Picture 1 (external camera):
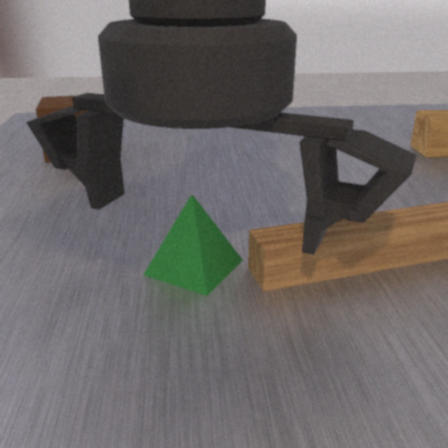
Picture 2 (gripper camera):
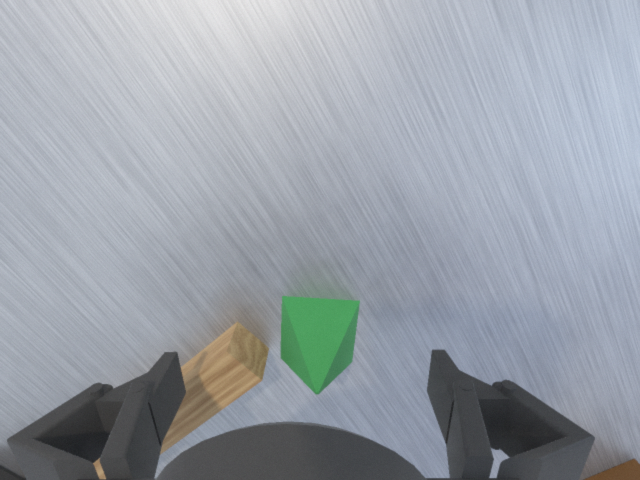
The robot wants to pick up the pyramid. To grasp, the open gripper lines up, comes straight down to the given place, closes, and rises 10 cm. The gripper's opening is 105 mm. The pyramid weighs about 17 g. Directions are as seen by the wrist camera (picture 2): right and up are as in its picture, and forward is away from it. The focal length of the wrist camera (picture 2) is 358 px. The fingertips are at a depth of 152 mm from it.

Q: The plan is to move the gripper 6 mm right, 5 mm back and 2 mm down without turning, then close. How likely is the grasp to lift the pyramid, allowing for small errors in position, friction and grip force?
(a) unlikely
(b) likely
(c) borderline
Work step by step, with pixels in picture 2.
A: Open fingertips: [190, 383] and [447, 381]
Their height above the table: 35 mm
Way in: clear.
The fingers overlap it by 6 mm from their tips.
Width at the pads: 5 mm
Once gripped, the pads press on it about 25° from head-on.
Weight: about 17 g
Center of mass: [318, 344], 0 mm horizontally from the middle of where it's gripped
The pads can hold that.
Answer: b
